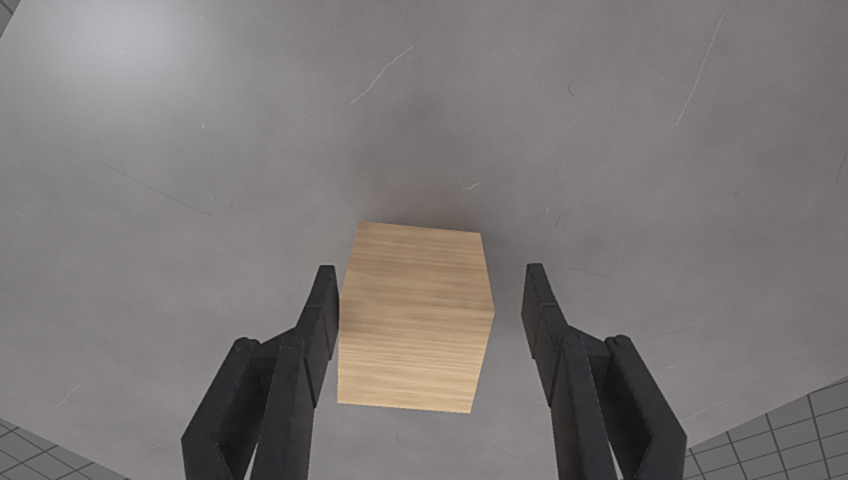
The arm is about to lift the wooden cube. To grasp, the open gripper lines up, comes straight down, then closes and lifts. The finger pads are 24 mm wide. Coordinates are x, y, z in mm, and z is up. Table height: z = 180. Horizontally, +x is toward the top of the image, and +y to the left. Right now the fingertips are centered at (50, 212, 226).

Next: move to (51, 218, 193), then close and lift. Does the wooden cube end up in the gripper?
Yes

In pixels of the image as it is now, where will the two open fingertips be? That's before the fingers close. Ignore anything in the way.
(338, 246) and (498, 245)

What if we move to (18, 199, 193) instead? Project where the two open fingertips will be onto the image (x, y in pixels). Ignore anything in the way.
(381, 302) and (529, 301)

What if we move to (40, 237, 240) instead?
(269, 334) and (460, 332)
